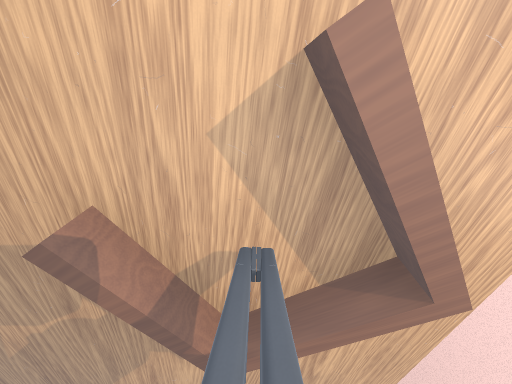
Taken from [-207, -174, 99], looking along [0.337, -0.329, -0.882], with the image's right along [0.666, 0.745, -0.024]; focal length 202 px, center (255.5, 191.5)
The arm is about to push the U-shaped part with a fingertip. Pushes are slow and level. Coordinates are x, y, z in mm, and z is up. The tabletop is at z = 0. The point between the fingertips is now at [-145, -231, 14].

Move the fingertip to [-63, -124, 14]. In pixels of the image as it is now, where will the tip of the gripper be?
[509, 242]

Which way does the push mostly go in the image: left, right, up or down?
right

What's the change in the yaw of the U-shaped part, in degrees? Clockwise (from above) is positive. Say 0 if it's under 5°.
9

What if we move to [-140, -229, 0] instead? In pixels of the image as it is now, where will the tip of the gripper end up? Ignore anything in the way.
[265, 239]

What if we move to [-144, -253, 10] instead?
[231, 264]

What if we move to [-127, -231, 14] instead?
[276, 269]
